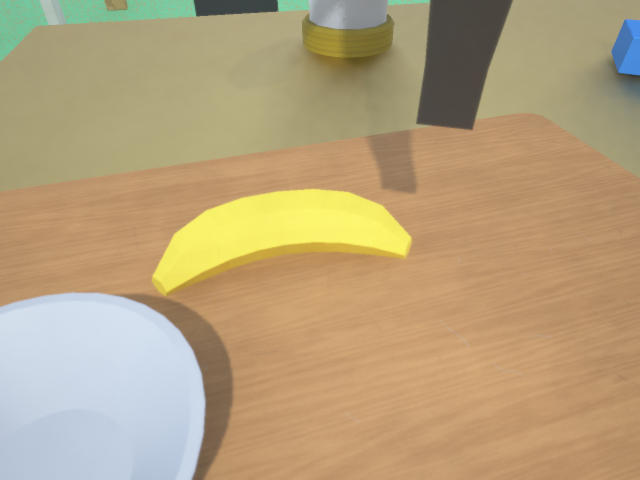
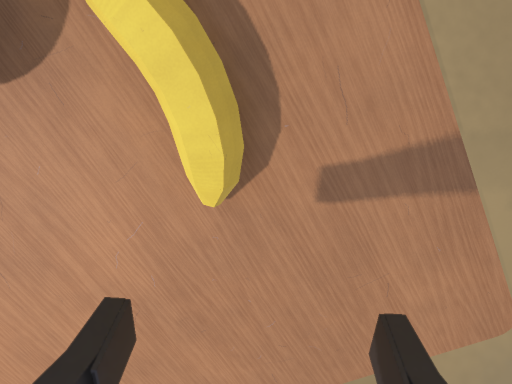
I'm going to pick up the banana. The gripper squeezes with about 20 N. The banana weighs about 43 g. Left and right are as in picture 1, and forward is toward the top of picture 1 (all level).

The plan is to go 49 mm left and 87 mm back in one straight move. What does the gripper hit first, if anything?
Nothing
